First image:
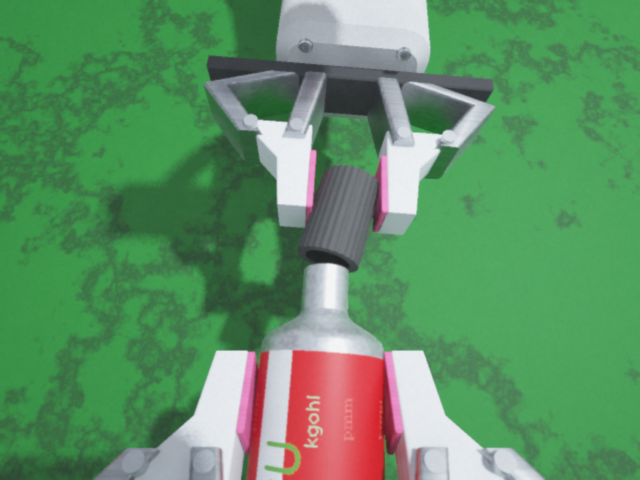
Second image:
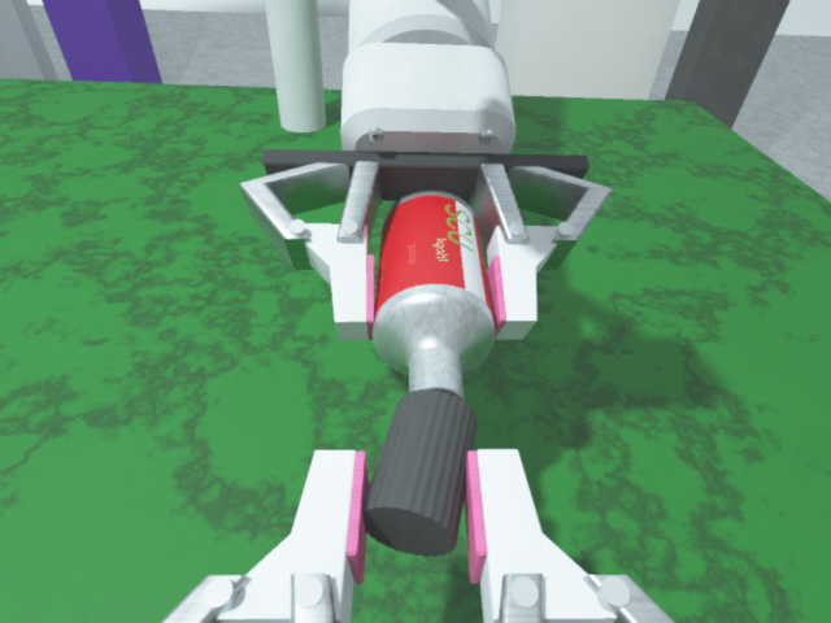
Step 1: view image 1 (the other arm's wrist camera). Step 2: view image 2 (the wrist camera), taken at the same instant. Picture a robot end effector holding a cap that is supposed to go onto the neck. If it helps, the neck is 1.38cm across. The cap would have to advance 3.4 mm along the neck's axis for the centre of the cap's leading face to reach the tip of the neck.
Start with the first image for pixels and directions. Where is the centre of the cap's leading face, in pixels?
(327, 260)
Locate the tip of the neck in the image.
(326, 270)
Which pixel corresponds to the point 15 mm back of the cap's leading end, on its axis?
(340, 218)
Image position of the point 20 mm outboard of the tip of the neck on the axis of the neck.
(329, 212)
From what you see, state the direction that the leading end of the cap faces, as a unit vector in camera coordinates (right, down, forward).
[-0.29, 0.89, -0.36]
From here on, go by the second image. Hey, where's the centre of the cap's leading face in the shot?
(436, 416)
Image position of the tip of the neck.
(436, 404)
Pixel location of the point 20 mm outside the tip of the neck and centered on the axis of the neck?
(439, 480)
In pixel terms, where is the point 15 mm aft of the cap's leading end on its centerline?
(422, 470)
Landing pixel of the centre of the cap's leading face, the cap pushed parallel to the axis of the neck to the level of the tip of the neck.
(435, 404)
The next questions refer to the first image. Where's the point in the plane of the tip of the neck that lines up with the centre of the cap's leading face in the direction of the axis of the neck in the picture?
(326, 270)
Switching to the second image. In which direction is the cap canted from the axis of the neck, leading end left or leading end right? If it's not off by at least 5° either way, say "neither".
Right
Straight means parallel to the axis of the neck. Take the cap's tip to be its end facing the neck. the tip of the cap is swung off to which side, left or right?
right
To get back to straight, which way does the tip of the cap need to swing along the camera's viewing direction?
Toward the camera
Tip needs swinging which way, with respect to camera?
Toward the camera.
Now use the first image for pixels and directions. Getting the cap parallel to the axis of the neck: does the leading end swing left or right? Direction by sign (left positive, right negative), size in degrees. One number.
-13.7
